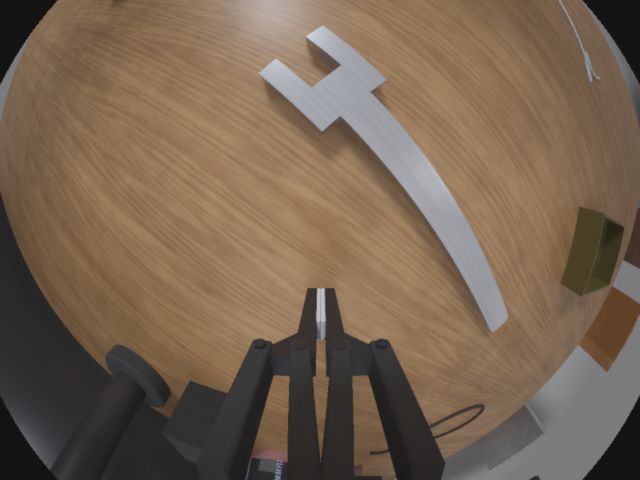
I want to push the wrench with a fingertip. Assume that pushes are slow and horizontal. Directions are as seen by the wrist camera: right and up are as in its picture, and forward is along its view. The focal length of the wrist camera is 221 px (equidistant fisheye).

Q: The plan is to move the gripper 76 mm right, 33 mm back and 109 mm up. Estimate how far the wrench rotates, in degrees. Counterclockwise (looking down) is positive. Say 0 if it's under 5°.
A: -29

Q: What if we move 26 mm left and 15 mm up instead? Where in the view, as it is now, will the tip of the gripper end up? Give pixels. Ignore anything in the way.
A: (273, 270)

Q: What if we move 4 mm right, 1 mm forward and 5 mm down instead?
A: (328, 304)

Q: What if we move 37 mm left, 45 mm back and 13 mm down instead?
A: (228, 351)
